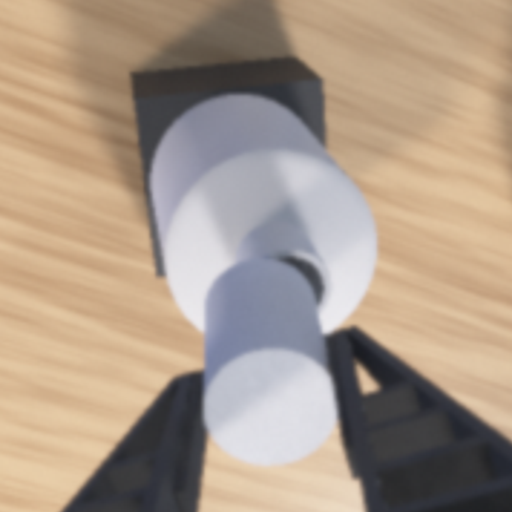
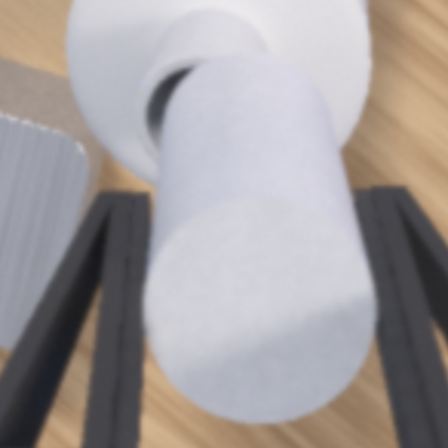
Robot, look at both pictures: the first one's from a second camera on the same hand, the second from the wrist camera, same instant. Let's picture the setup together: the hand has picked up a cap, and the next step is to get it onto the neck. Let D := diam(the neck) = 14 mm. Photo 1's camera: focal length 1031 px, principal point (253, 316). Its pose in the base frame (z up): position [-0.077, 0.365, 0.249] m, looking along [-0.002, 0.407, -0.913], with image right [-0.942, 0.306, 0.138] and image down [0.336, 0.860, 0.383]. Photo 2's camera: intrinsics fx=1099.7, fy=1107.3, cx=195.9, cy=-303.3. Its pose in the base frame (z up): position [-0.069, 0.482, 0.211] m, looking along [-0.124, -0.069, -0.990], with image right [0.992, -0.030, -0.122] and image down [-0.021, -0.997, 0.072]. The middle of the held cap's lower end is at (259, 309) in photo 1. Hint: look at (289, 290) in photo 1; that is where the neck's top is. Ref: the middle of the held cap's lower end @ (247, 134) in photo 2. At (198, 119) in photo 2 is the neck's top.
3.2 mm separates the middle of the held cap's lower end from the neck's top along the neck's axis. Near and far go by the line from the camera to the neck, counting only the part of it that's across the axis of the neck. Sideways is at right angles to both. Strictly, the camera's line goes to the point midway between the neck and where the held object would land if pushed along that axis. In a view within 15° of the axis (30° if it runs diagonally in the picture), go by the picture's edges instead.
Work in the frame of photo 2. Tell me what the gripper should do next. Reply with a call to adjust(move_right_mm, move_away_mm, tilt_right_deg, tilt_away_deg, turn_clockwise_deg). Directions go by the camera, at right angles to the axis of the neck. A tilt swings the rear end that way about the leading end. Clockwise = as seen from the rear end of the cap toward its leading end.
adjust(-5.3, 1.3, -6, 3, 0)
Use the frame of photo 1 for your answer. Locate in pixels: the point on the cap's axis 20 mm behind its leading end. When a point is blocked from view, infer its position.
(267, 371)
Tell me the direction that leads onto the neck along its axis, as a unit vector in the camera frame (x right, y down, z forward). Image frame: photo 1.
[-0.14, -0.38, 0.91]
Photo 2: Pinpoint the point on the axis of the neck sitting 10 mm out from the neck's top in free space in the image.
(186, 165)
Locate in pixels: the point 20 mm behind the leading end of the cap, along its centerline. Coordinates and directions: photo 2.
(254, 239)
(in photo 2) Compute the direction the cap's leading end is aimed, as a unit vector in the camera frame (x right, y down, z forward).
[0.02, -0.05, 1.00]
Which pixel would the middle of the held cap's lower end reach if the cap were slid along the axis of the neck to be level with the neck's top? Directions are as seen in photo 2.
(249, 120)
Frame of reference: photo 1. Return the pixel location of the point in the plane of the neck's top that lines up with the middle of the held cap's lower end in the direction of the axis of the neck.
(256, 301)
